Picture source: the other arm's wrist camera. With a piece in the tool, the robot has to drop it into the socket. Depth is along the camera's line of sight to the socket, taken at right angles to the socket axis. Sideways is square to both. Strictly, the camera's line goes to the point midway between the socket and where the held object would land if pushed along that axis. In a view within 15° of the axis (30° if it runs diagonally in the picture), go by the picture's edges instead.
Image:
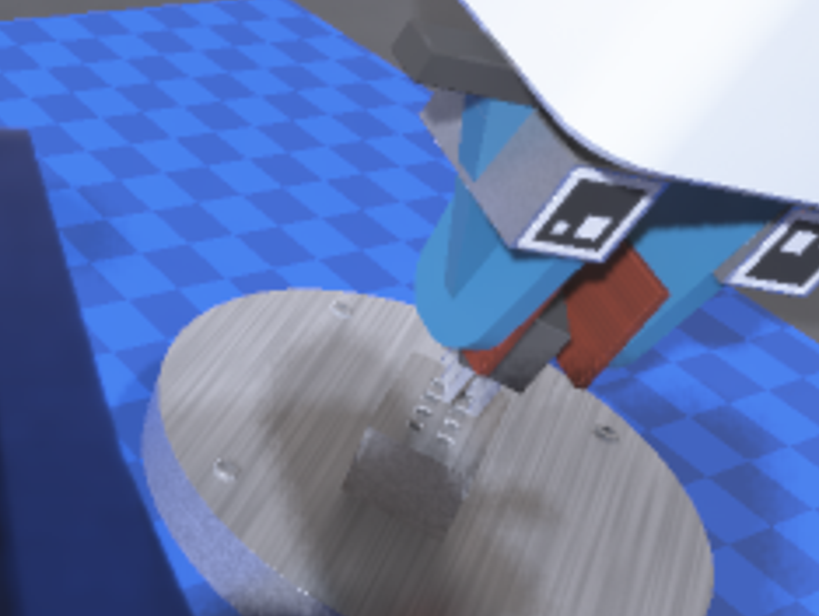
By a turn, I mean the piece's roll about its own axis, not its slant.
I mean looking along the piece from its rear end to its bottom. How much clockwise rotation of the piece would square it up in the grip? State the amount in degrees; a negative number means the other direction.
-28
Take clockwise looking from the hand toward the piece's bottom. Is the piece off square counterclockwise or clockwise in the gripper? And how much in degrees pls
28° clockwise
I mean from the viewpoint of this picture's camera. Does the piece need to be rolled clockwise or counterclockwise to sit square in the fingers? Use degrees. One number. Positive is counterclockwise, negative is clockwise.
28
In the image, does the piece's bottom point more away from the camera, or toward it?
Away
